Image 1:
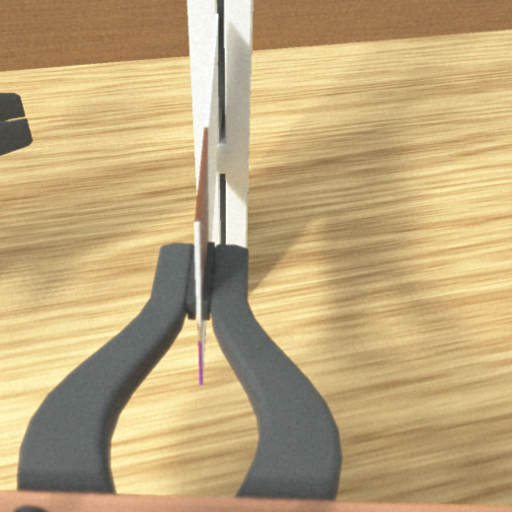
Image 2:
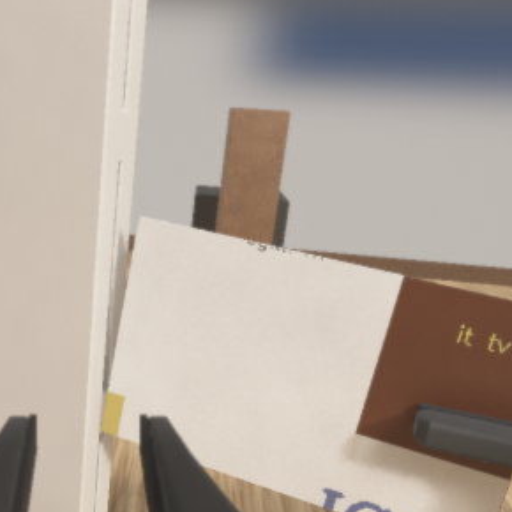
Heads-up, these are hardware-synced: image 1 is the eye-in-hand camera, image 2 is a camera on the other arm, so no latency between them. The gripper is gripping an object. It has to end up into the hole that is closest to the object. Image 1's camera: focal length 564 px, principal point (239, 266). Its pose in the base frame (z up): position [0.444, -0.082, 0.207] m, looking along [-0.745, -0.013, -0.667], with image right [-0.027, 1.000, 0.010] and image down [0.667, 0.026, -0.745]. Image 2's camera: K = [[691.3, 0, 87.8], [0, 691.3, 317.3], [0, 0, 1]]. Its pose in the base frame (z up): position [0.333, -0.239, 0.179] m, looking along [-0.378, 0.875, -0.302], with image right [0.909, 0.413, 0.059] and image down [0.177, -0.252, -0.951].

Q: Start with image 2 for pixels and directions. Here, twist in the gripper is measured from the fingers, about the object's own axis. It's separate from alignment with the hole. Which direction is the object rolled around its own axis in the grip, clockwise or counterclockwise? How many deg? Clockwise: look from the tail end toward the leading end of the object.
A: clockwise, 2°
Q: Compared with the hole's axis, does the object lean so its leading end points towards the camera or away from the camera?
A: towards
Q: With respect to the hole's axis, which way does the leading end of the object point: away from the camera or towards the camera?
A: towards
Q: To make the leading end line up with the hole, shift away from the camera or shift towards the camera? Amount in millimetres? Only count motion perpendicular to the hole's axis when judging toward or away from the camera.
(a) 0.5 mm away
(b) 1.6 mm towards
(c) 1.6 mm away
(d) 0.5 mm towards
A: b
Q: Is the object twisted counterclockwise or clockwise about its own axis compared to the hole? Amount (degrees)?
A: clockwise, 2°
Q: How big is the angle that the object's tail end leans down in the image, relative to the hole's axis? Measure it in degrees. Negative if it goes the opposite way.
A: 5
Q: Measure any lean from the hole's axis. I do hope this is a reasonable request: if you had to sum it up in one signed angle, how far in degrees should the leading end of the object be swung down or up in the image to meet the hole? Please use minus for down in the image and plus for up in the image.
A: -5°
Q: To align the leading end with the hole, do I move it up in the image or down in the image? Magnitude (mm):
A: up, 10.2 mm
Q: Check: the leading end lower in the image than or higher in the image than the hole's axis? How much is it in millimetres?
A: lower, 10.2 mm
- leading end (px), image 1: (215, 100)
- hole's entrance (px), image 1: (221, 64)
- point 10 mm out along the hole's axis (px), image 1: (219, 77)
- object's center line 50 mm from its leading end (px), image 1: (207, 205)
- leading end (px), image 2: (119, 328)
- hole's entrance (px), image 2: (112, 283)
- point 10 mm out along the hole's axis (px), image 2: (152, 290)
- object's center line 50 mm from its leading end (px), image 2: (335, 390)
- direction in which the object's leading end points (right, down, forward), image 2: [-0.91, -0.26, 0.33]
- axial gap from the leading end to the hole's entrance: 3.2 mm
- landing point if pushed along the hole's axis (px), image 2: (106, 326)
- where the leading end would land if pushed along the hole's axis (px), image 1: (216, 95)
